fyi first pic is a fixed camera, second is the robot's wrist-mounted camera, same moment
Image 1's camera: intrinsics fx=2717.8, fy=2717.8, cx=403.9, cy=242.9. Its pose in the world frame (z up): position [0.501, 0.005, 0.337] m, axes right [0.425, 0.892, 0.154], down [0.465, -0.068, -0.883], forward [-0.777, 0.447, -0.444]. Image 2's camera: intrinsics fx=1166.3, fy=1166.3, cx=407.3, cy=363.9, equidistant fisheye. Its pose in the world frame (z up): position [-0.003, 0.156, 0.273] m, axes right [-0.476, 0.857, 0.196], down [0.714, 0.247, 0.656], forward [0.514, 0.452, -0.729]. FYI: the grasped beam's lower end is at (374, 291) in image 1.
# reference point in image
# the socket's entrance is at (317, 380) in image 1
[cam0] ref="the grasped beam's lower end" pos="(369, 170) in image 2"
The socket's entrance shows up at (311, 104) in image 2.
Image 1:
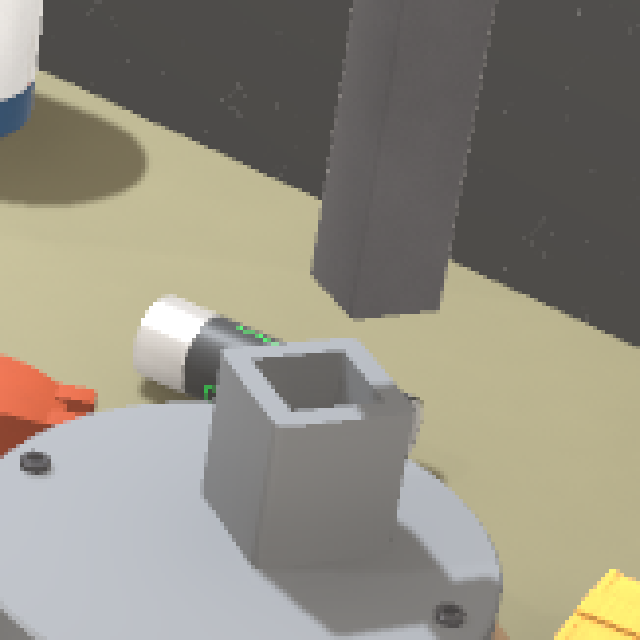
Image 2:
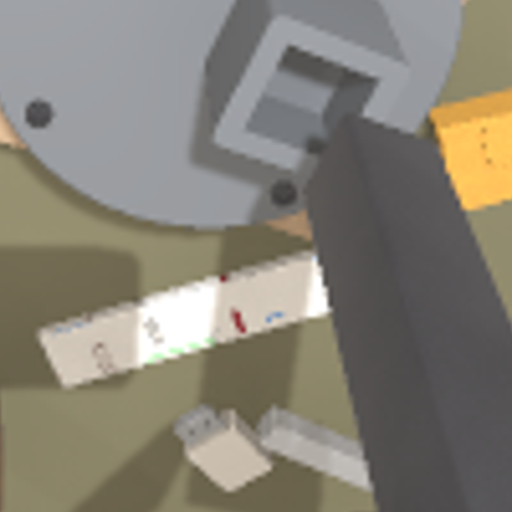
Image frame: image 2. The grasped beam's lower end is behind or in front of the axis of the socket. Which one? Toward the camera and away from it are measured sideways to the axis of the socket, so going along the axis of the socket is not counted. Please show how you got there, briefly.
Image 2: tip at (369, 170), socket at (311, 104)
Image 1: tip at (374, 291), socket at (317, 380)
Let g be the gap along the axis, d the offset away from image 2's camera, and s the offset to the right in image 2
s ≈ 7.1 mm
In image 2 it looks 14.8 mm out along the axis: 0.49 g + 0.87 d - 0.03 s = 14.8
In image 1 it looks 19.2 mm out along the axis: 0.87 g - 0.17 d + 0.46 s = 19.2
Solving: g = 19.5 mm, d = 6.3 mm
Answer: behind
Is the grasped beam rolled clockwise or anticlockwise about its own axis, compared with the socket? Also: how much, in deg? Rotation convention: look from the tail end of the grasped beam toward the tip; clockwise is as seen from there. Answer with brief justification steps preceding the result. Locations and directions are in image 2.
Across its tip, its midline runs from (321, 154) to (415, 185)
Matched to the socket, that would run from (322, 153) to (415, 186)
So it's rolled about 2° anticlockwise
Answer: anticlockwise, 2 degrees
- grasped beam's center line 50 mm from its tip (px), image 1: (414, 60)
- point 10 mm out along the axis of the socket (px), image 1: (324, 336)
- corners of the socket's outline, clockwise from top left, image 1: (250, 359), (343, 350), (385, 401), (291, 411)
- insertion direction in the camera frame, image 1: [-0.15, 0.88, 0.44]
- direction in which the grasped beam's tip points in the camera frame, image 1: [-0.15, 0.88, 0.44]
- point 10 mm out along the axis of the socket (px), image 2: (318, 129)
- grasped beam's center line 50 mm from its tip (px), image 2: (424, 340)
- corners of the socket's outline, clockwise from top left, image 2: (287, 44), (380, 80), (333, 161), (243, 129)
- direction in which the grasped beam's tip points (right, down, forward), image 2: [-0.20, -0.66, 0.73]
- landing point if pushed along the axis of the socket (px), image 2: (353, 119)
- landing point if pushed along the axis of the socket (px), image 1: (360, 376)
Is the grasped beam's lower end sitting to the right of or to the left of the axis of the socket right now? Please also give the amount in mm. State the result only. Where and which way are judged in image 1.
right, 8.2 mm
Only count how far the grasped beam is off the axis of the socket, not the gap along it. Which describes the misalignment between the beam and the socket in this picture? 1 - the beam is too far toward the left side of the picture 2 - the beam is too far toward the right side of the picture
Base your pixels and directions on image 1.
2
